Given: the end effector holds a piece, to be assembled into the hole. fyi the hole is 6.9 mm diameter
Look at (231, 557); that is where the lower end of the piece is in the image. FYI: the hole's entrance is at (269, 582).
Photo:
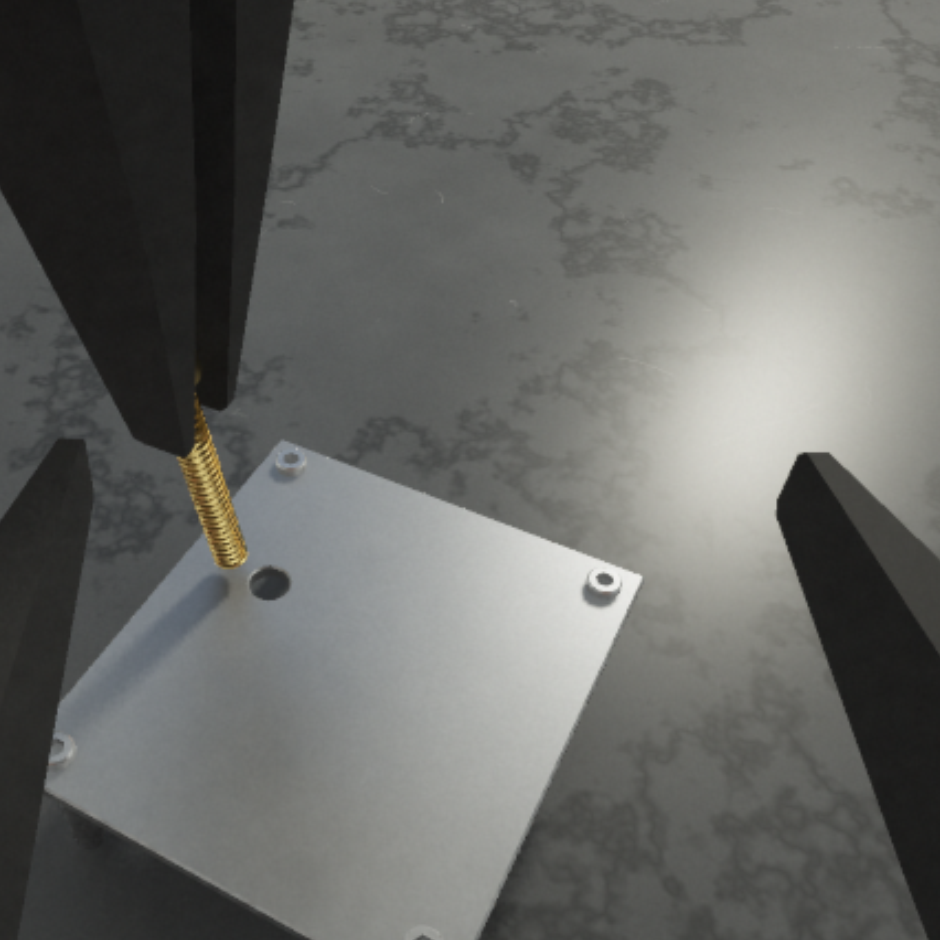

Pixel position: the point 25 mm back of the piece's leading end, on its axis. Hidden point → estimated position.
(194, 449)
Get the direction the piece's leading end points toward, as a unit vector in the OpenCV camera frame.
[0.16, 0.66, 0.74]
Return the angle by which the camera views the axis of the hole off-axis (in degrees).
39.1°
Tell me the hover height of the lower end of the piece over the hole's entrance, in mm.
3.1 mm
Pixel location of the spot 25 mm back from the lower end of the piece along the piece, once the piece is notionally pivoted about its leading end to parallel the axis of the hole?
(217, 449)
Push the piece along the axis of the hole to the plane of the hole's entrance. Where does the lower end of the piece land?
(233, 568)
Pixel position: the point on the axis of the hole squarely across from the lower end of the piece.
(268, 571)
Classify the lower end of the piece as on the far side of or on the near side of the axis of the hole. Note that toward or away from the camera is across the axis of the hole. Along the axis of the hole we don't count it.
far side
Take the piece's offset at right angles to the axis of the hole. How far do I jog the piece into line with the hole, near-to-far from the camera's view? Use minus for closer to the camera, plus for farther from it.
-3.9 mm
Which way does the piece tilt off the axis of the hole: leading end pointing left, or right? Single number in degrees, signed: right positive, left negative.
+7.9
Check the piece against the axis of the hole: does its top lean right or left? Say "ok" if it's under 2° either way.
left
